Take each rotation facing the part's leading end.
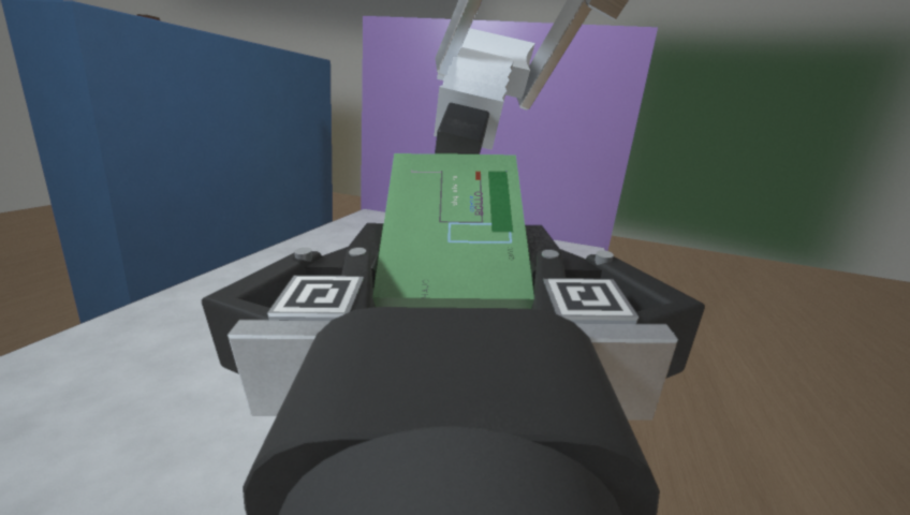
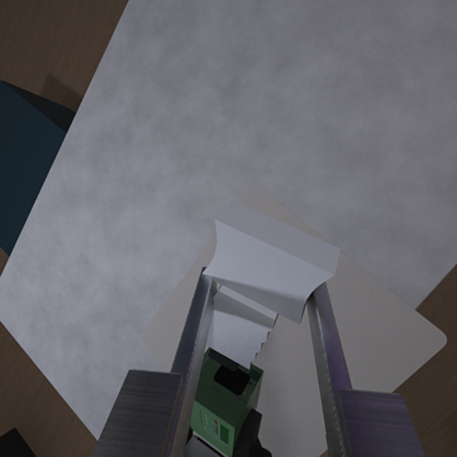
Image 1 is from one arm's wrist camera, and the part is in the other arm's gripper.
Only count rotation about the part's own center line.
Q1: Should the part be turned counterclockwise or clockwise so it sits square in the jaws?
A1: clockwise
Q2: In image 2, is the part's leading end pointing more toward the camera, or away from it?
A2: away
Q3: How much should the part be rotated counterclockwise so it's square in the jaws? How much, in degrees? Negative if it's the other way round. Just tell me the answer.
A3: -18.1
